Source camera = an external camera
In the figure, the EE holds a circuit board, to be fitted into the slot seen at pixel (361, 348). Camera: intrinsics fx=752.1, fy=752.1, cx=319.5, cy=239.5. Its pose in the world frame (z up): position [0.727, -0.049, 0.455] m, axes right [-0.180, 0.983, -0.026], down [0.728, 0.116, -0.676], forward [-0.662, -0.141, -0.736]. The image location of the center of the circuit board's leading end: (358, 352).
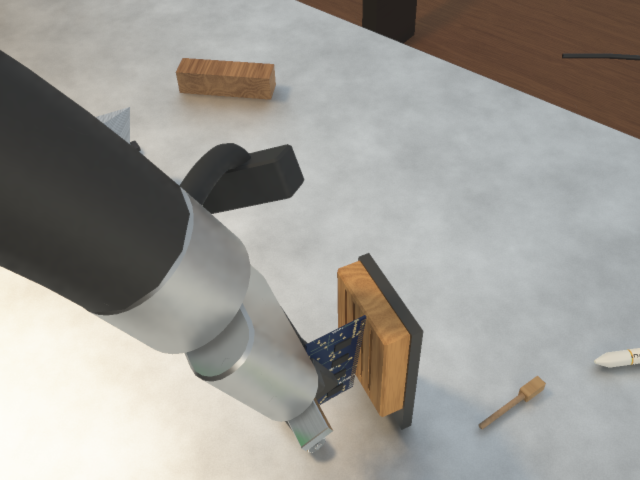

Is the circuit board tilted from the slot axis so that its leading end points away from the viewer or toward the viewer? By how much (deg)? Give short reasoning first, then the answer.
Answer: If it were straight, the circuit board would be seen about 75° from end-on
It's seen about 61° from end-on
Its back end leans 75 - 61 = 14° toward the viewer, so its leading end points away from the viewer
Answer: away, 14°
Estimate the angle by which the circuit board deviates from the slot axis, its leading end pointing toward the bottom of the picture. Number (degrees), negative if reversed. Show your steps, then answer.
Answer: Leading end at (358, 352)
20 mm back along its center line: (332, 366)
If it were straight, that would be at (328, 364)
The difference has a component of 2.8 px toward the bottom of the picture
At about 1.72 px/mm, that's 2.8 / 1.72 = 1.6 mm
Its back end leans asin(1.6 / 20) = 5° that way, so its leading end points toward the top of the picture
Answer: -5
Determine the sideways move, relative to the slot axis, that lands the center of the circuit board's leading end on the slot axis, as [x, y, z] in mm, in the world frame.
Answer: [-6.9, -5.0, -11.0]
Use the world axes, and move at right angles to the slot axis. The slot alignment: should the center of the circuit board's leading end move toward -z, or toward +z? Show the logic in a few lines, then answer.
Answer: Move toward the bottom of the picture ≈ -1.7 mm, along [0.70, 0.50, -0.51]
Move away from the viewer ≈ 13.8 mm, along [-0.42, -0.30, -0.86]
z: -1.7 × -0.51 + 13.8 × -0.86 = -11.0 mm
Answer: -z
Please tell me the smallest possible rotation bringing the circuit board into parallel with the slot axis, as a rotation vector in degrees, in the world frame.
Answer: [8, 5, -11]
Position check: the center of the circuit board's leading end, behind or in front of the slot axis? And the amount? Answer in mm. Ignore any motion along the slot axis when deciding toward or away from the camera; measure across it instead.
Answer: Unclear from this view: somewhere between 17.0 mm in front and 7.0 mm in front. A closer look or another angle would help.
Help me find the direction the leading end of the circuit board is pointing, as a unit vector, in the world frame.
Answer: [-0.72, 0.68, -0.16]
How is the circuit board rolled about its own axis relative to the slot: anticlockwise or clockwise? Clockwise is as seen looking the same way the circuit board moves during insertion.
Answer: anticlockwise
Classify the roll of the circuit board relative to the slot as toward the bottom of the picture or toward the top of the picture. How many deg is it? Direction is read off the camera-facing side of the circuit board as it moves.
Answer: up, 2°
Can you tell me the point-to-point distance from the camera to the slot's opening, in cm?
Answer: 47.0 cm
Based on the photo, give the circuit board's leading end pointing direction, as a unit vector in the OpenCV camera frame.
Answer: [0.80, -0.34, 0.50]
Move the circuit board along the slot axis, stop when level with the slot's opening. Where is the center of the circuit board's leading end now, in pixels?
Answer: (368, 348)
